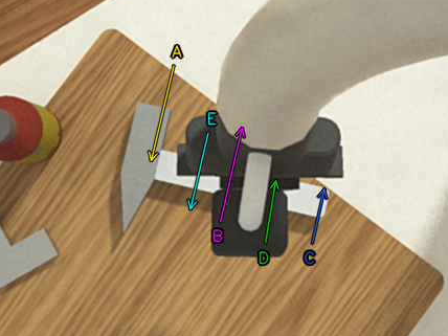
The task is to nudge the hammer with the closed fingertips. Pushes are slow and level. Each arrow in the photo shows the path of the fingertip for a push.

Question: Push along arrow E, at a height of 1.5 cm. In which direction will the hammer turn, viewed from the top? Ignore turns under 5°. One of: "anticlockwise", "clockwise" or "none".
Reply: clockwise
